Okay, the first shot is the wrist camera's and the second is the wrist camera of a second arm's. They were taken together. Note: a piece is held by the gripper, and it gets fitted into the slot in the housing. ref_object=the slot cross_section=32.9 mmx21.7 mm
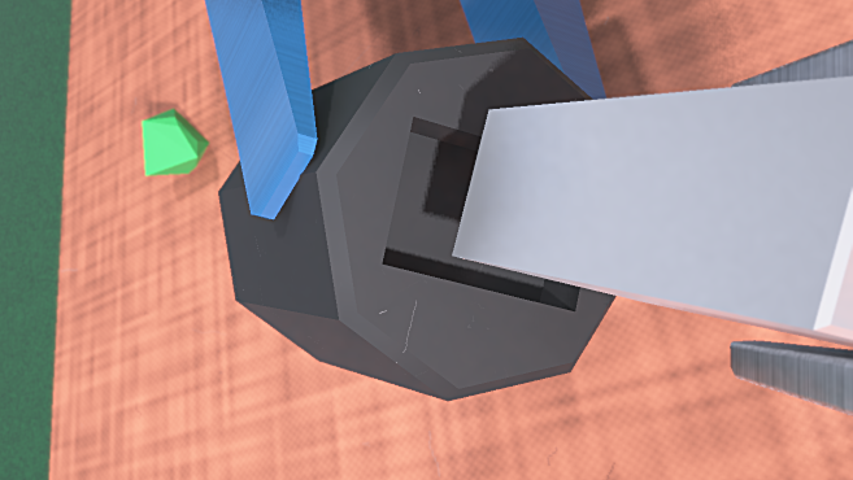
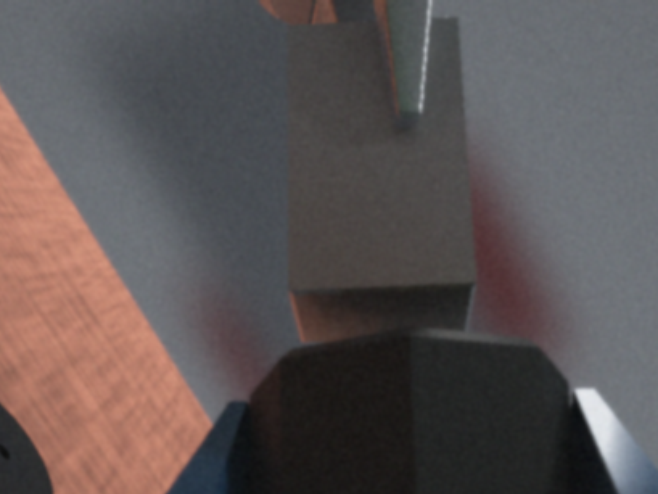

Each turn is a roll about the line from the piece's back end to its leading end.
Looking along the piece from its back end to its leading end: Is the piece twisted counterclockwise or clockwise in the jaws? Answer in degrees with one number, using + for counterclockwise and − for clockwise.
-14
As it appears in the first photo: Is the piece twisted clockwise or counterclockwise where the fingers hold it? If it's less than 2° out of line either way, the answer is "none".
clockwise
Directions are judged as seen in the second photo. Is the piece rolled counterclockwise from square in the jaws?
yes
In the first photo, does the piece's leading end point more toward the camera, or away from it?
away
